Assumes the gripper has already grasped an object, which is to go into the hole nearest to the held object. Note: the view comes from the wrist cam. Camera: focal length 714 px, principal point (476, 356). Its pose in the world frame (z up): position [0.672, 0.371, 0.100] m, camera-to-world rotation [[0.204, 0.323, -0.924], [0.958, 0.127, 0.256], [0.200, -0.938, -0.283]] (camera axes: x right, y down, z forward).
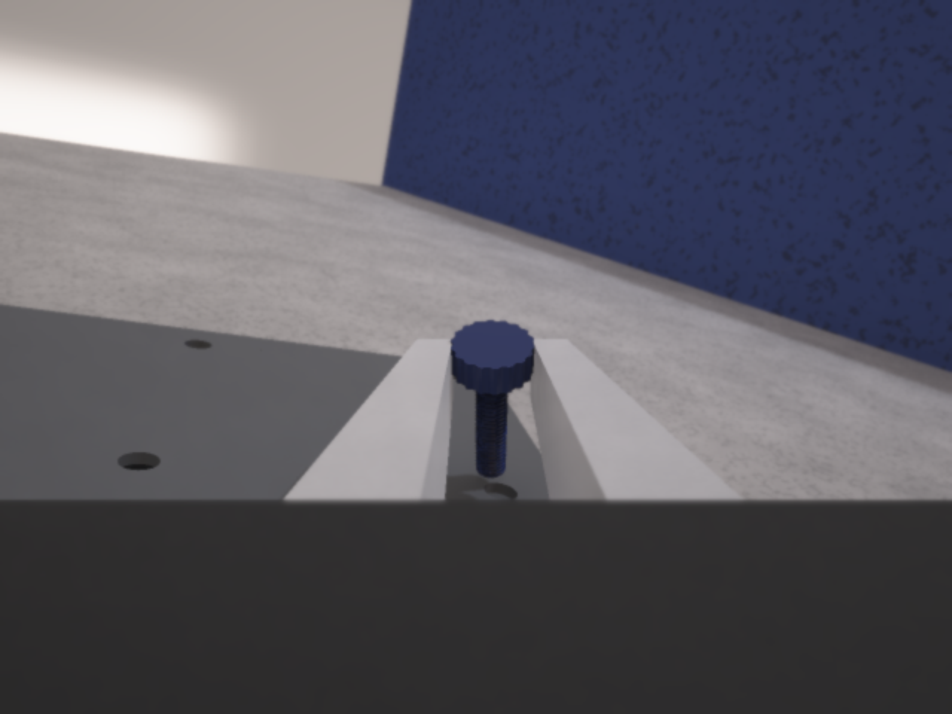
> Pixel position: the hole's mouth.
(500, 491)
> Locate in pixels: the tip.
(490, 467)
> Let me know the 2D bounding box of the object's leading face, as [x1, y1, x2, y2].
[475, 457, 505, 478]
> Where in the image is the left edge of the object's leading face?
(475, 465)
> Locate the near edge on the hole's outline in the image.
(499, 499)
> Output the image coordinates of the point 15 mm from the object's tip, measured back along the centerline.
(491, 408)
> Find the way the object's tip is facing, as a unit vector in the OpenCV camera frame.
[0.00, 0.80, 0.59]
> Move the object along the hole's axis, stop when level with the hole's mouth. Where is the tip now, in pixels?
(487, 482)
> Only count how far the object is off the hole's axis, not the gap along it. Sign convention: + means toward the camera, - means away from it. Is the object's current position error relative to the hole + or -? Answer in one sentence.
The error is -.
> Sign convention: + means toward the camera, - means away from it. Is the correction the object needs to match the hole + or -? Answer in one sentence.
The correction is +.
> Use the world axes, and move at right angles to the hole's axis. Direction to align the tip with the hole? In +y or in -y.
+y
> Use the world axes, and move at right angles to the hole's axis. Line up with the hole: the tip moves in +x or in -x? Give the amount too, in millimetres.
3 mm +x
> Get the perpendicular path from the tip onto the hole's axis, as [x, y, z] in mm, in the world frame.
[3.1, 2.0, 0.0]
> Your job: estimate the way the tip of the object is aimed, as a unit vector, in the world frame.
[-0.29, 0.25, -0.92]
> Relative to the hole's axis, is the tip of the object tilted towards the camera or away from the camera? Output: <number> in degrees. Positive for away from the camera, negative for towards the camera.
21
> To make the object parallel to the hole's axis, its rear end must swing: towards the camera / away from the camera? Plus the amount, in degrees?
21° away
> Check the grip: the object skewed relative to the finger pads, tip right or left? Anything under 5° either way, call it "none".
none
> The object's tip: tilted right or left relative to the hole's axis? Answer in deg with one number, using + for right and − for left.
8
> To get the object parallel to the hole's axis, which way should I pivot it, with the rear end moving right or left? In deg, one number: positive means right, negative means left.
8
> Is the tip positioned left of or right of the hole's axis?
Left
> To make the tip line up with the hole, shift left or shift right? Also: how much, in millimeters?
3 mm right
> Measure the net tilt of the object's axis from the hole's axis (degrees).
23
